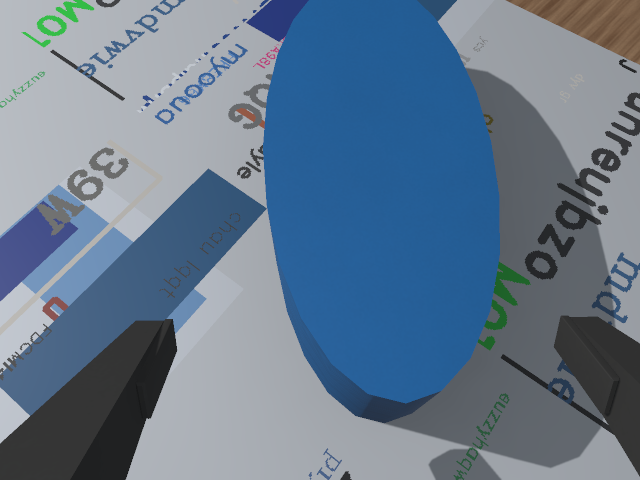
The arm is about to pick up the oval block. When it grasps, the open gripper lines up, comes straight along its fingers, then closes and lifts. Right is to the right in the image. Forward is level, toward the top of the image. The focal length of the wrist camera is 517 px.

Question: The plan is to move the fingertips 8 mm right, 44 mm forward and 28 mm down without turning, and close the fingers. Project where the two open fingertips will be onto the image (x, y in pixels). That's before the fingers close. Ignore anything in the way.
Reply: [247, 204] and [508, 203]

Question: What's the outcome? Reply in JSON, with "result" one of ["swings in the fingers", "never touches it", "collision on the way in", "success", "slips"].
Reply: {"result": "success"}

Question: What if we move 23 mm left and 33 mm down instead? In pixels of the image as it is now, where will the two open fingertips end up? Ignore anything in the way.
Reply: [115, 370] and [408, 367]

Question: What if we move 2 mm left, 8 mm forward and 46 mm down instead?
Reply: [211, 349] and [471, 347]

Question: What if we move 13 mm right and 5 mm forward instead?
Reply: [246, 307] and [617, 304]

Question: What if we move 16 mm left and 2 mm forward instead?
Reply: [93, 321] and [471, 318]

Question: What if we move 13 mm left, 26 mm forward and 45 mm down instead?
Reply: [180, 288] and [430, 286]
